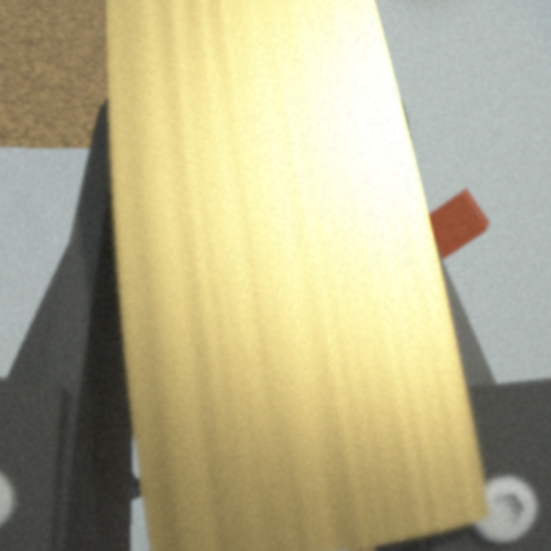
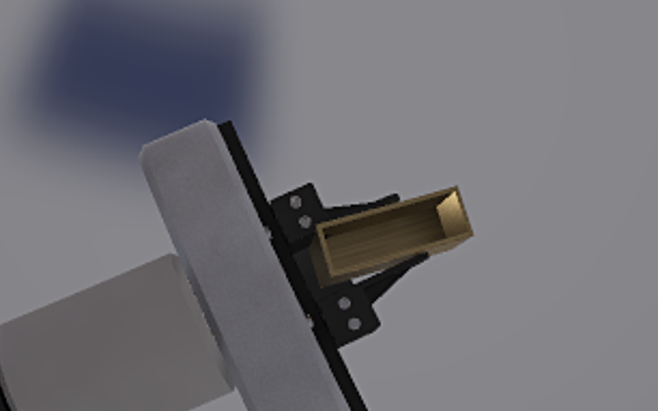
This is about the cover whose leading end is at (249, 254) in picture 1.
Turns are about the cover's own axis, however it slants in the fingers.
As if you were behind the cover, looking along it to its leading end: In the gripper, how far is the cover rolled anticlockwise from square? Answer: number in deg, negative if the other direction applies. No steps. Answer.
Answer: 8
